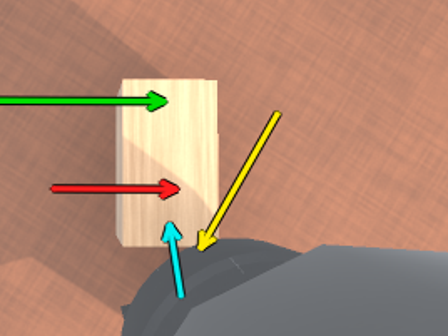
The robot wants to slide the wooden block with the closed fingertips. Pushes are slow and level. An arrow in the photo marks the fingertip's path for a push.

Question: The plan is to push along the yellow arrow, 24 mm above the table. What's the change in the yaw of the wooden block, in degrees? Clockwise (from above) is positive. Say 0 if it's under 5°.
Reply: 22
